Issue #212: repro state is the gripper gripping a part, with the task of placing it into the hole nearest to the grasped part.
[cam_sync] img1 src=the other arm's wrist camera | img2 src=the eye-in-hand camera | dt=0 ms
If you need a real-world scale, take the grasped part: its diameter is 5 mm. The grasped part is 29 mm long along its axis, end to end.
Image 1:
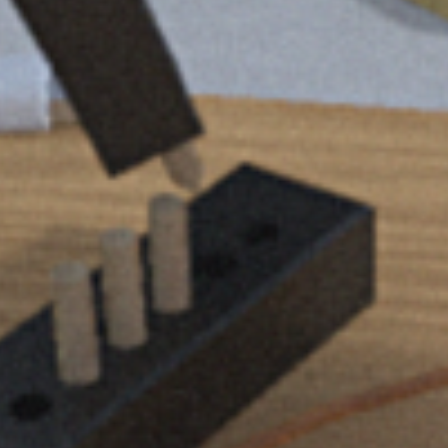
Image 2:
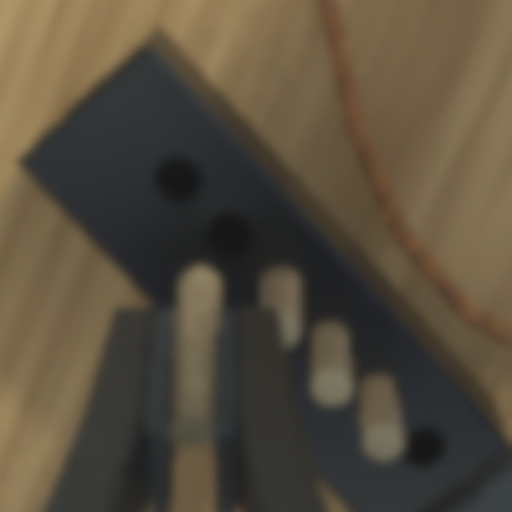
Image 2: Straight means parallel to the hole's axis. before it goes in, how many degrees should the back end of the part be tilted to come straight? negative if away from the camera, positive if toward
+20°
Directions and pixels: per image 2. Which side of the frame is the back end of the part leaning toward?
Right
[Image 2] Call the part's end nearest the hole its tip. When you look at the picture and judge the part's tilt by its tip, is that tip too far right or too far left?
The tip is too far left.
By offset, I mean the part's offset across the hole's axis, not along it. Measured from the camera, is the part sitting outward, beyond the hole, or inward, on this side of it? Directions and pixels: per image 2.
Outward
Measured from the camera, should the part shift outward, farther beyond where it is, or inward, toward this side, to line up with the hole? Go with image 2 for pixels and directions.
Inward
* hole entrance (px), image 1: (215, 265)
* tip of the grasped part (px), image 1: (196, 190)
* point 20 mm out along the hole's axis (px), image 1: (209, 136)
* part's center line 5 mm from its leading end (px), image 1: (182, 162)
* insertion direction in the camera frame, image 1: [0.04, 0.74, 0.67]
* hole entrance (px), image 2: (229, 236)
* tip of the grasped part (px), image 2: (200, 270)
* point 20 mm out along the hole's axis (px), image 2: (222, 282)
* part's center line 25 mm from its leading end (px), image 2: (193, 407)
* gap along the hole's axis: 10.2 mm
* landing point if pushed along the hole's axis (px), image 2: (205, 247)
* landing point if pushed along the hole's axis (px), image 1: (200, 255)
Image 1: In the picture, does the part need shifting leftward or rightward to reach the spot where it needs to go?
It needs shifting rightward.
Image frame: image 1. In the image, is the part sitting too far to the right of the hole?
No
